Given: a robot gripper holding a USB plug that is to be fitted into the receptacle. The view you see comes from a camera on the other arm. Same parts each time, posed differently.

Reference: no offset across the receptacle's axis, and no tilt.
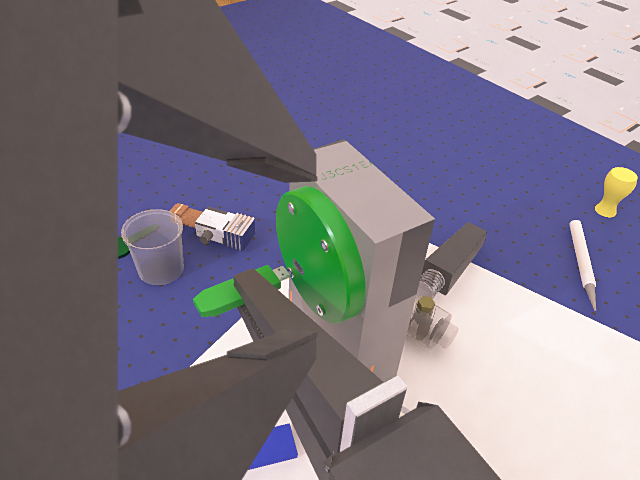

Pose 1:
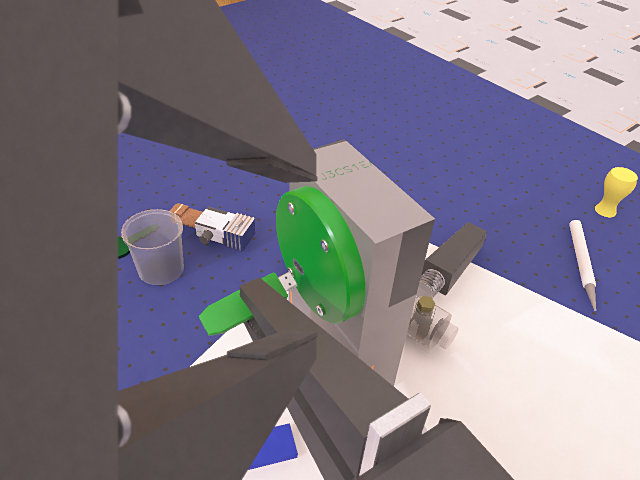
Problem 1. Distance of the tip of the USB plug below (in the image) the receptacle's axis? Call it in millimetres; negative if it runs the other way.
+4.6
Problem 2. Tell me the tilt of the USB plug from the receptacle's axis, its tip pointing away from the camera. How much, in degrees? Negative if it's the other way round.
-7.0
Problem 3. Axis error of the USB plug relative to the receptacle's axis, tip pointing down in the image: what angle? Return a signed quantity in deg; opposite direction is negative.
-5.1
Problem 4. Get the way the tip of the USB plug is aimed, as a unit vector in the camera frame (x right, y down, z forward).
[0.85, -0.44, 0.29]
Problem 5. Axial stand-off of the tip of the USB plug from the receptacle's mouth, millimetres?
8.7 mm

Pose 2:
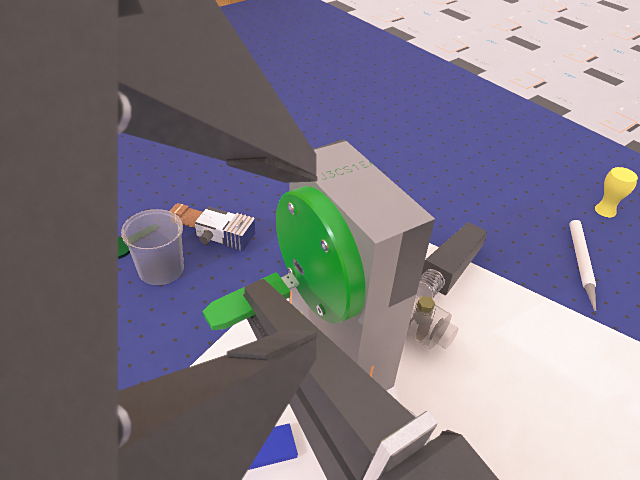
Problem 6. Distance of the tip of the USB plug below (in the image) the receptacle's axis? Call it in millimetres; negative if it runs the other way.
+5.1
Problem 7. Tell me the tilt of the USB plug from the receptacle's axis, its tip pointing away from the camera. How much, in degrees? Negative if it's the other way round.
-1.2
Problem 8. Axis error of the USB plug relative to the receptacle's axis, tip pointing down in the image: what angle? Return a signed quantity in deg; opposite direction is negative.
-2.7
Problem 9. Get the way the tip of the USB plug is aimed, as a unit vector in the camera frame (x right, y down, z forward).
[0.84, -0.39, 0.38]
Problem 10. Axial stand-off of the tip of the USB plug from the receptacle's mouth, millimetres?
5.5 mm

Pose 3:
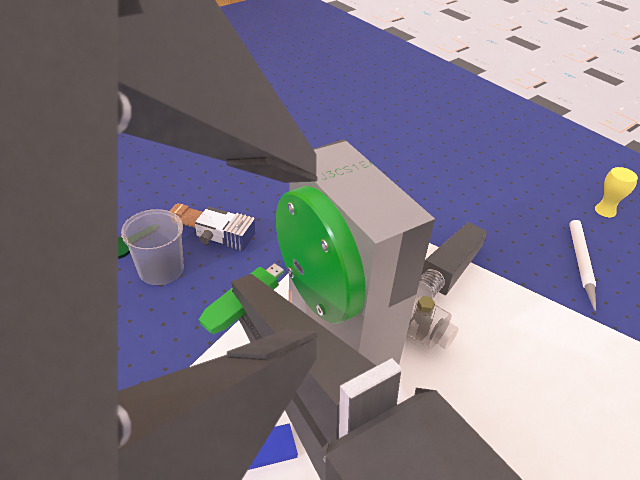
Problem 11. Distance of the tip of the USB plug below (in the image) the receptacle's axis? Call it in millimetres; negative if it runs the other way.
-3.2
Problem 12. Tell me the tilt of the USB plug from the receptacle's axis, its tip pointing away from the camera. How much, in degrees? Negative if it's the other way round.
+3.5
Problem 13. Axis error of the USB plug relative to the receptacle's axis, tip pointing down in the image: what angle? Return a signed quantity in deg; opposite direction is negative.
-15.6
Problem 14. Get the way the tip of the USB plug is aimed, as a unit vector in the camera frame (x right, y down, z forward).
[0.70, -0.57, 0.44]
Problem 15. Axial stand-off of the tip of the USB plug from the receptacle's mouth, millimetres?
8.6 mm

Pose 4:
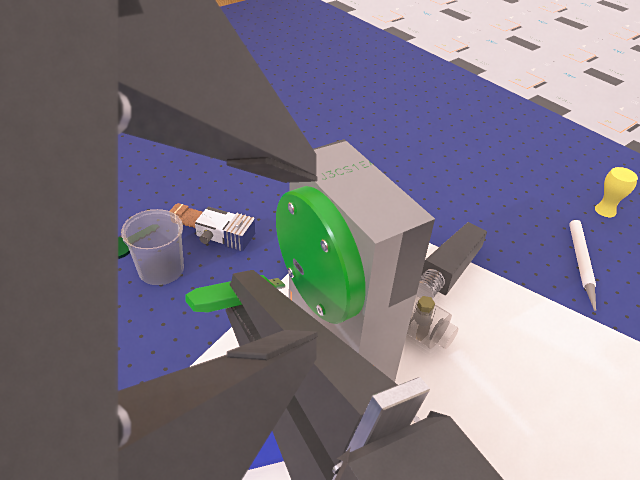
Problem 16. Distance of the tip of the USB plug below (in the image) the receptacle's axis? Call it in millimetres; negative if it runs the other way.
+4.3
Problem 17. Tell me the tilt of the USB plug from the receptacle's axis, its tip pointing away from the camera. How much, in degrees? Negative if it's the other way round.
+10.7
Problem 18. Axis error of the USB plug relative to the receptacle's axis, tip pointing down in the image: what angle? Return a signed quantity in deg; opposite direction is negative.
+9.0
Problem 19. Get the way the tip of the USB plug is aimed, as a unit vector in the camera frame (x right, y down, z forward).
[0.82, -0.15, 0.55]
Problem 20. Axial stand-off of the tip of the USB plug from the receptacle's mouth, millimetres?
12.7 mm

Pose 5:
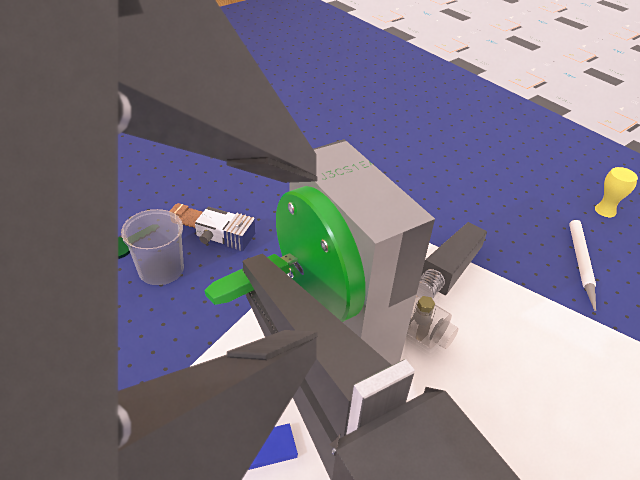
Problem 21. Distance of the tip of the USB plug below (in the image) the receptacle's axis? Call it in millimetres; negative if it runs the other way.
-5.3
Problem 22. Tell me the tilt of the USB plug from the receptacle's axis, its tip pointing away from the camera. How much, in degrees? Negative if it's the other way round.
+3.0
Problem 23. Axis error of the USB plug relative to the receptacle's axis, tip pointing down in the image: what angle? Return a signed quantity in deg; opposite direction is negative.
-3.4
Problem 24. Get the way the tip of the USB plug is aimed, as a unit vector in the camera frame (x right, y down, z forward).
[0.81, -0.39, 0.45]
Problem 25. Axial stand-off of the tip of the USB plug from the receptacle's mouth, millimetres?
0.4 mm

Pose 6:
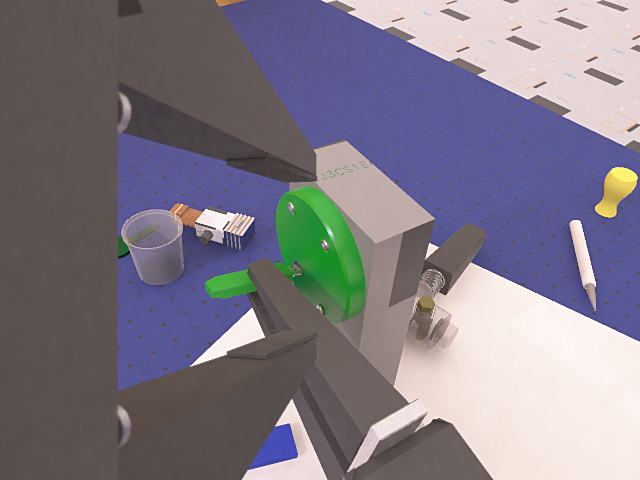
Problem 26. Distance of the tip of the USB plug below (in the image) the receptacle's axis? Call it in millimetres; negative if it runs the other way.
+1.4
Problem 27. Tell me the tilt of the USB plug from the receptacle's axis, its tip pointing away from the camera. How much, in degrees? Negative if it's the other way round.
+3.3
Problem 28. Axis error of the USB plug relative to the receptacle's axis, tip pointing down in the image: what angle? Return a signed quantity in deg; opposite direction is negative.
+8.6
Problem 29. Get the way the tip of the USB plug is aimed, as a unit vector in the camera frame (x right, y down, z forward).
[0.88, -0.19, 0.44]
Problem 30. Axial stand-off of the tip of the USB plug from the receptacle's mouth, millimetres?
0.4 mm

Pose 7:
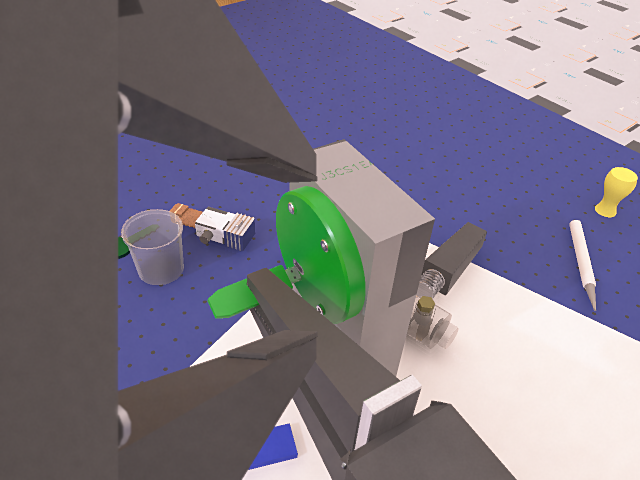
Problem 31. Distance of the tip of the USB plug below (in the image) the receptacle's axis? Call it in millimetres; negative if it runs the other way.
+3.0
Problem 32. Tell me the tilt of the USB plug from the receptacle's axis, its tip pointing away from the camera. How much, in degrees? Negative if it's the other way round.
+0.1
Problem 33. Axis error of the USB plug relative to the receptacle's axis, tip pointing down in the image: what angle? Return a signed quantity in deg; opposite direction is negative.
+0.1
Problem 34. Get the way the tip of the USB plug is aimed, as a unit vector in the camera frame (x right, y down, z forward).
[0.85, -0.34, 0.40]
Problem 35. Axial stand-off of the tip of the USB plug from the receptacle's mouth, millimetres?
0.2 mm
